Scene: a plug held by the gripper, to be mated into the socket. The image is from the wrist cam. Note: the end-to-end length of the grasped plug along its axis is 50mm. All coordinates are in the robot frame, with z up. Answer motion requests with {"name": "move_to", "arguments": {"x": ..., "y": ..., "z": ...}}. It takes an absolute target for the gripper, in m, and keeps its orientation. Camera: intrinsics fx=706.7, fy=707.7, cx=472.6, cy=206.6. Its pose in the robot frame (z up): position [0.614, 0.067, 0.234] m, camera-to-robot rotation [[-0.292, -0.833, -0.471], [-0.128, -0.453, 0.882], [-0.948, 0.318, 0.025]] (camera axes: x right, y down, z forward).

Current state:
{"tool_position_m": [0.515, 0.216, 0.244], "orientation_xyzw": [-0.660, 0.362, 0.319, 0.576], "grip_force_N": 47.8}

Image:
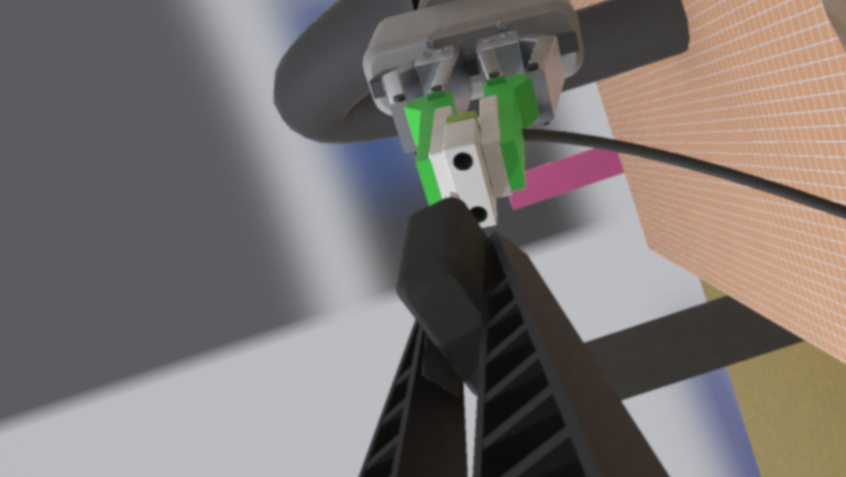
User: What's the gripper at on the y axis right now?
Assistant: 0.216 m
